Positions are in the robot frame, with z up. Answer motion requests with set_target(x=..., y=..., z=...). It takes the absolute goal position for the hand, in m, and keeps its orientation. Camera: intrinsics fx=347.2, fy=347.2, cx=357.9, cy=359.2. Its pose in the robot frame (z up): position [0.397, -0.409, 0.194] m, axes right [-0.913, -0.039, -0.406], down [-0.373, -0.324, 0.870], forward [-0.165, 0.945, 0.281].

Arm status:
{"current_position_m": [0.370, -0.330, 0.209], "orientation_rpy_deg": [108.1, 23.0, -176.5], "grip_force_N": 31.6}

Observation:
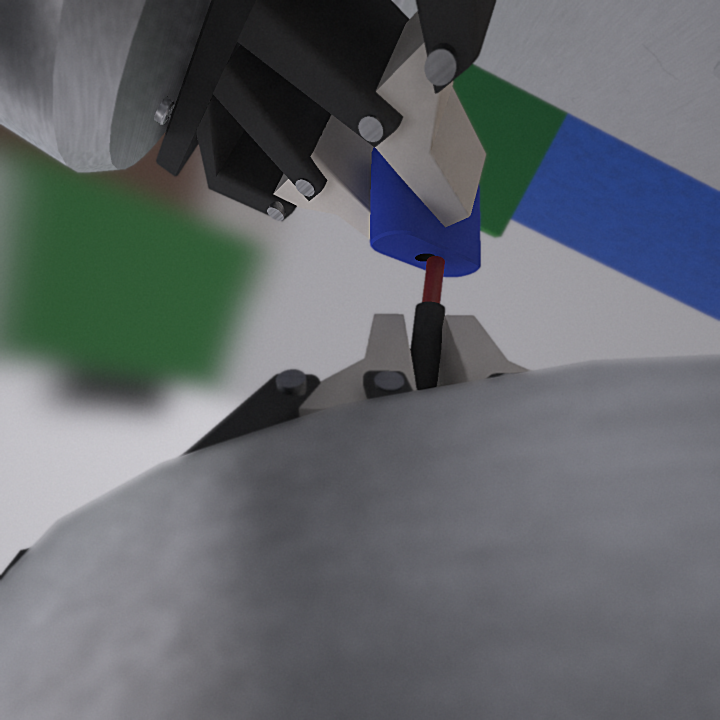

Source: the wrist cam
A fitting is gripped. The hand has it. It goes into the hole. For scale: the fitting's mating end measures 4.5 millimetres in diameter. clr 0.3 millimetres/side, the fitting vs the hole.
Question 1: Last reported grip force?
31.6 N
